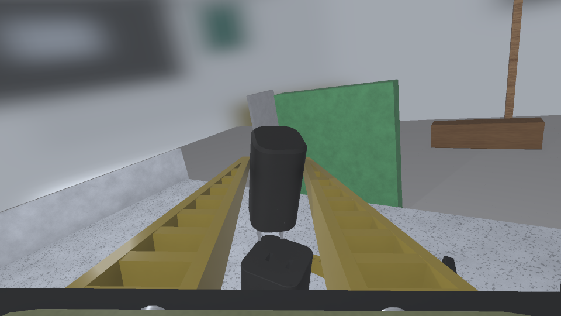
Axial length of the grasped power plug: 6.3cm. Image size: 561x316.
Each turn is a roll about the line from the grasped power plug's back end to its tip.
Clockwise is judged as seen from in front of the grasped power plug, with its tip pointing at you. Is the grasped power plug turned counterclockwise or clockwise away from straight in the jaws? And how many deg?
Clockwise, 11°
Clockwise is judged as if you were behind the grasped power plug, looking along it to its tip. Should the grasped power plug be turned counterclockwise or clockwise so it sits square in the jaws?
Clockwise
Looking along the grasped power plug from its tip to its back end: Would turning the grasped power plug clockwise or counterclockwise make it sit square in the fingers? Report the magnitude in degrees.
Counterclockwise, 11°
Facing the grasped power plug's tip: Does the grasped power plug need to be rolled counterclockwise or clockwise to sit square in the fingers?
Counterclockwise
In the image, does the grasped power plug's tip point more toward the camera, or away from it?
Away
